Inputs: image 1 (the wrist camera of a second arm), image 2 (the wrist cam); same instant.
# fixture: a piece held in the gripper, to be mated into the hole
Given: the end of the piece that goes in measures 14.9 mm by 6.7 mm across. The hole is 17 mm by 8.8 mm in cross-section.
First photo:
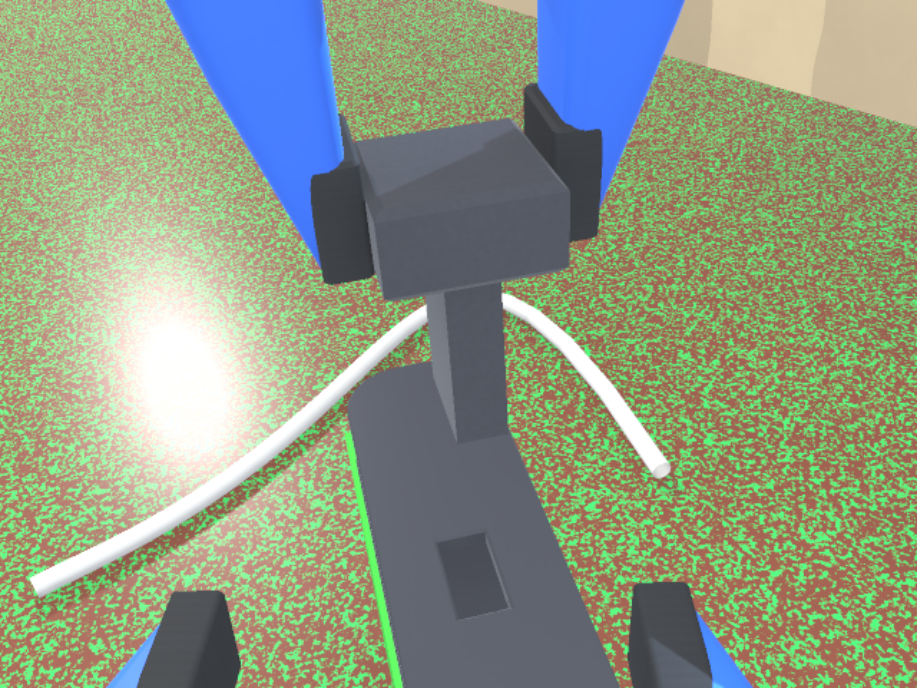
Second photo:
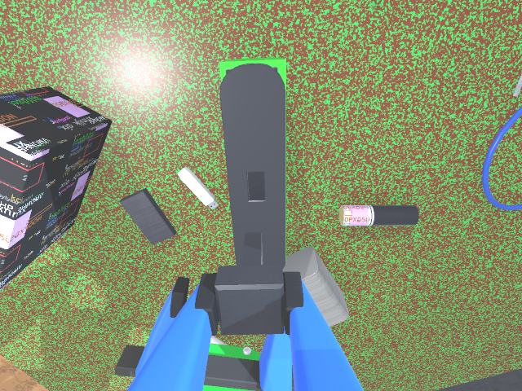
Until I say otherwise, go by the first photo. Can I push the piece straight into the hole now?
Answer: No. Shift the piece 1.6 mm left and 8.0 mm to the far side. Then push it straight in.
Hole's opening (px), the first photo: (472, 572)
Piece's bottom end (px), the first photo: (469, 403)
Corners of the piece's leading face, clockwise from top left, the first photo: (433, 376), (479, 367), (508, 433), (457, 444)
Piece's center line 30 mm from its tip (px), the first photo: (453, 199)
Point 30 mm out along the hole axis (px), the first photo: (460, 441)
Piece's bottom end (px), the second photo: (254, 247)
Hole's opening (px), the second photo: (256, 186)
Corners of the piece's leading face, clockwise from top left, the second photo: (245, 232), (261, 232), (262, 262), (247, 262)
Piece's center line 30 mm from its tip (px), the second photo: (251, 301)
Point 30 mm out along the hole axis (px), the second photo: (254, 214)
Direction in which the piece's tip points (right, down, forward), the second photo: [0.01, -0.42, 0.91]
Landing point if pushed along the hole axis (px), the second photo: (257, 200)
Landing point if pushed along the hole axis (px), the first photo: (485, 610)
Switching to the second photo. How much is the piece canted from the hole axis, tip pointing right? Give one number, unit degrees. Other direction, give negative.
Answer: 0
